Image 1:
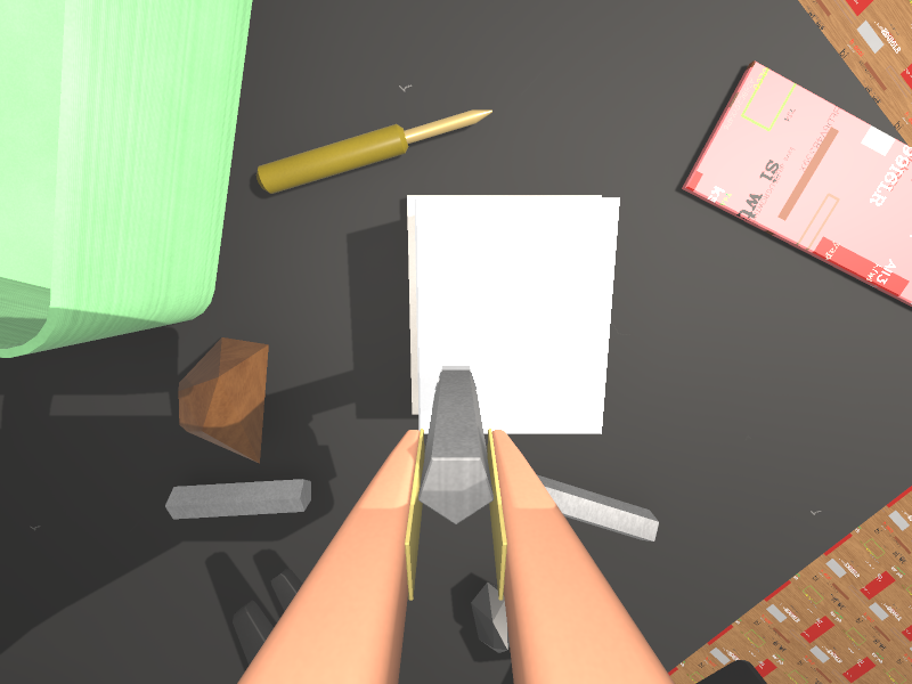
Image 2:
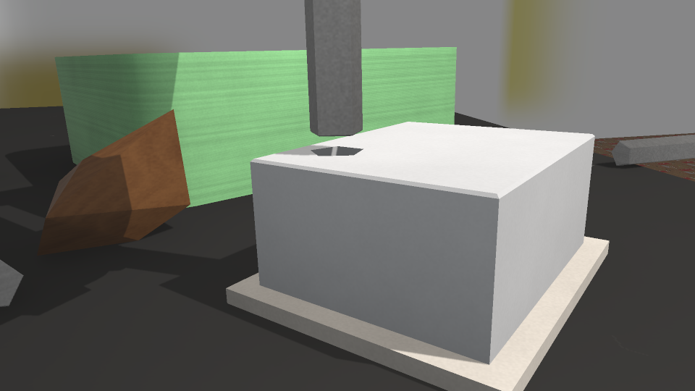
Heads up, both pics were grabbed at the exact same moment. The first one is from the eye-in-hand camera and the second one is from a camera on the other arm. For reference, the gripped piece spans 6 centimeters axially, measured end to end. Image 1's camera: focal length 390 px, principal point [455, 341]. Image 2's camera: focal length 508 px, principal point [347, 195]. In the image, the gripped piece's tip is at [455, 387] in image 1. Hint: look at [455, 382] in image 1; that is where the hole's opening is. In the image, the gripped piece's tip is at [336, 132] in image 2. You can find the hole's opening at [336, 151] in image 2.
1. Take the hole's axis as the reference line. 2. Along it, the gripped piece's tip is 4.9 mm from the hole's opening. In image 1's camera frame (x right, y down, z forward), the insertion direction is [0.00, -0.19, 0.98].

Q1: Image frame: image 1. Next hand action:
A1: It's lined up and straight, so push it straight in.
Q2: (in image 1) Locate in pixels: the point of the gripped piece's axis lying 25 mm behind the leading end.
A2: [455, 415]
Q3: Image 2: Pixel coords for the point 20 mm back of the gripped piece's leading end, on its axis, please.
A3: [333, 54]
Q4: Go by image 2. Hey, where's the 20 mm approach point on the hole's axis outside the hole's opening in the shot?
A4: [334, 74]
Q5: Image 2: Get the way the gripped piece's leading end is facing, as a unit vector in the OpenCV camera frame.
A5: [0.02, 0.96, 0.27]
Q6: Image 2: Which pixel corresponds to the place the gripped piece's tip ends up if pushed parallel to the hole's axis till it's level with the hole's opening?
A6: [336, 151]
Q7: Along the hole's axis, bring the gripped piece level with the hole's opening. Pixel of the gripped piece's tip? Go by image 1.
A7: [455, 382]
